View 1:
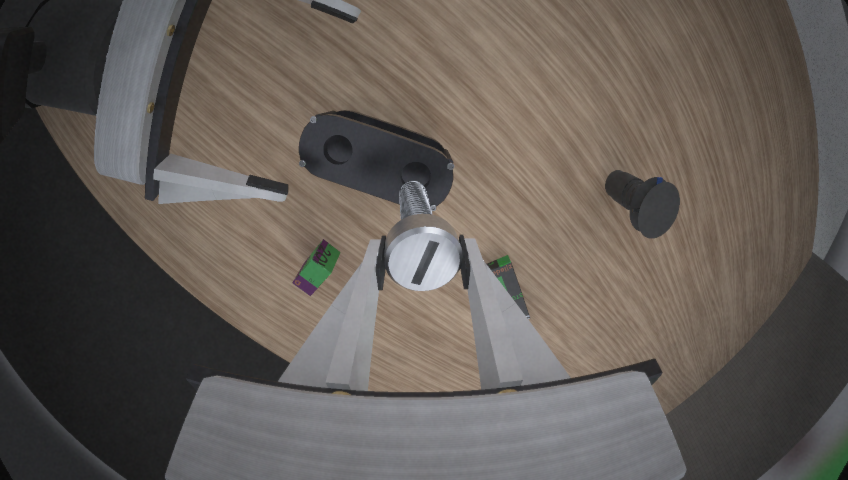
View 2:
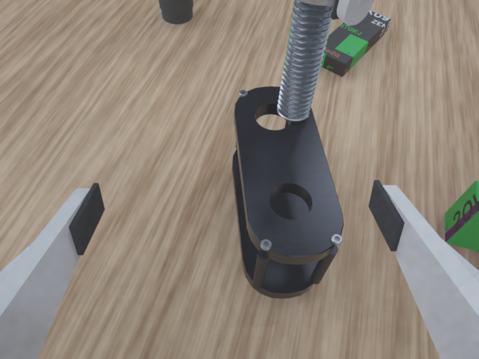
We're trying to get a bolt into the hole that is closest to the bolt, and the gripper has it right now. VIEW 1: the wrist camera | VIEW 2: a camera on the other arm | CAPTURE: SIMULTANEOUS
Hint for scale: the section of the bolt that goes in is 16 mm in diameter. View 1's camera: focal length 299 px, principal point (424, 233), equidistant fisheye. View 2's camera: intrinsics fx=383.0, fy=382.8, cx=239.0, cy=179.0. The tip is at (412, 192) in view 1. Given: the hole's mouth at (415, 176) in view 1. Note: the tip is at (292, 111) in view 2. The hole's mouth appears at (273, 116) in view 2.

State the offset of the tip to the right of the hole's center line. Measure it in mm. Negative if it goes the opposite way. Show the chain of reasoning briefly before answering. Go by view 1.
Tip at (412, 192), hole at (415, 176)
Gap along the axis ≈ 0.9 mm
Pushed straight in, it lands at (412, 192)
Its miss has a component of 2.0 px left
Scale that way ≈ 1.73 px/mm
Offset = 2.0 / 1.73 = 1.2 mm
Final answer: -1.2

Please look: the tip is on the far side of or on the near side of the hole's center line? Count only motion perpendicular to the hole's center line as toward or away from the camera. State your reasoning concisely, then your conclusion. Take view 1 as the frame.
View 1: tip at (412, 192), hole at (415, 176)
View 2: tip at (292, 111), hole at (273, 116)
Let g be the gap along the axis, d the offset away from view 1's camera, and s the offset to the right in view 1
s ≈ -1.2 mm
In view 1 it looks 9.6 mm out along the axis: 0.27 g + 0.96 d + 0.01 s = 9.6
In view 2 it looks 3.5 mm out along the axis: 0.71 g + 0.37 d + 0.6 s = 3.5
Solving: g = 0.9 mm, d = 9.8 mm
Final answer: far side

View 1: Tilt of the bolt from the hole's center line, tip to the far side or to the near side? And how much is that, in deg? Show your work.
Tip at (412, 192)
50 mm back along its center line: (420, 237)
If it were straight, that would be at (409, 230)
The difference has a component of 6.0 px to the far side
At about 2.07 px/mm, that's 6.0 / 2.07 = 2.9 mm
Its rear end leans asin(2.9 / 50) = 3° that way, so its tip points to the near side
Final answer: near side, 3°

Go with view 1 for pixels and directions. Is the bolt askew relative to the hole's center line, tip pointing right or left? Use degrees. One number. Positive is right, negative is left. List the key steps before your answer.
Tip at (412, 192)
50 mm back along its center line: (420, 237)
If it were straight, that would be at (409, 230)
The difference has a component of 10.7 px right
At about 2.32 px/mm, that's 10.7 / 2.32 = 4.6 mm
Its rear end leans asin(4.6 / 50) = 5° that way, so its tip points left
Final answer: -5
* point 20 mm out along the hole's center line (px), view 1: (415, 187)
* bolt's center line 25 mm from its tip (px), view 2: (302, 65)
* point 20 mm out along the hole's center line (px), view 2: (278, 83)
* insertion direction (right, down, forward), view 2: [-0.04, 0.58, 0.81]
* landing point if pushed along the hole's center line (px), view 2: (292, 113)

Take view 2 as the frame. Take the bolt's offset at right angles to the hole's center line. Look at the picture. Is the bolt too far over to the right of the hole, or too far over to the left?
right

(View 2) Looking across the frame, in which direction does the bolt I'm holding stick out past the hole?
To the right.

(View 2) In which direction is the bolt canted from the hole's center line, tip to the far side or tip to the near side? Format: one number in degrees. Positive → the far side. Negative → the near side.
-6

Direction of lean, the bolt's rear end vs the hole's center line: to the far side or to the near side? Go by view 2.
far side
